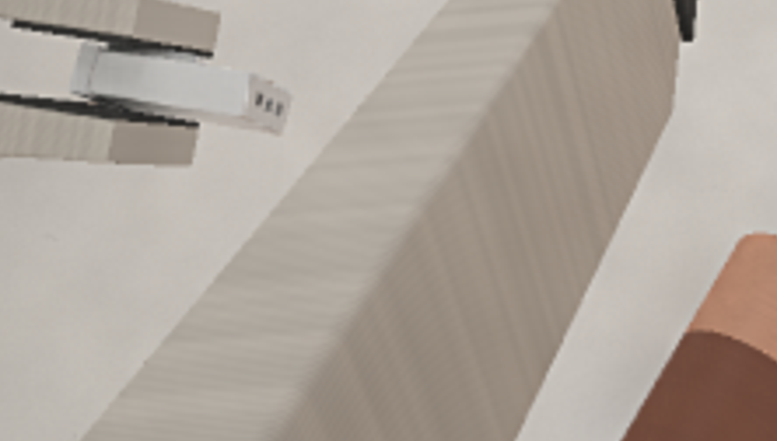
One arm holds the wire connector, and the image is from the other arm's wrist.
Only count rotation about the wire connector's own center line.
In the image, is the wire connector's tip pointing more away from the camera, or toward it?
Toward
